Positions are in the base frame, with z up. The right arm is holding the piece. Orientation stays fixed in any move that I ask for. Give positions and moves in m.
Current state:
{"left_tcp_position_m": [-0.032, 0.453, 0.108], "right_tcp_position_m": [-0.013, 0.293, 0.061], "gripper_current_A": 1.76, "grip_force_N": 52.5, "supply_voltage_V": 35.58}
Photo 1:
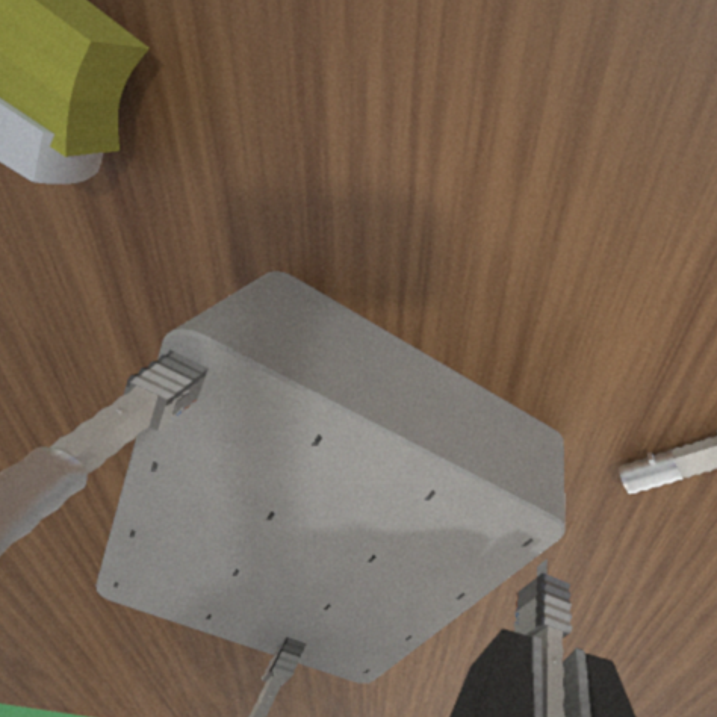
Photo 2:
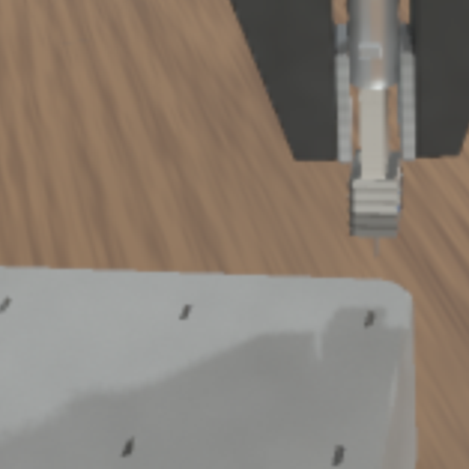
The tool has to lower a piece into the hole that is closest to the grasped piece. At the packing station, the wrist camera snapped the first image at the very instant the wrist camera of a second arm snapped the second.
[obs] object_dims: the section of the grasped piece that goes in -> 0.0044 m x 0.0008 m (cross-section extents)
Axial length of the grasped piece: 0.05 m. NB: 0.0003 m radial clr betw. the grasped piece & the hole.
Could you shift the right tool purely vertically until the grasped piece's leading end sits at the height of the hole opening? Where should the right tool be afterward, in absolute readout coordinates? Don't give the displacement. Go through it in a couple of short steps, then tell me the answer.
Now at [-0.013, 0.293, 0.061]
Move by [0.000, 0.000, -0.008]
x: -0.013 + 0.000 = -0.013
y: 0.293 + 0.000 = 0.293
z: 0.061 - 0.008 = 0.053
Final answer: [-0.013, 0.293, 0.053]
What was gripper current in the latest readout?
1.76 A
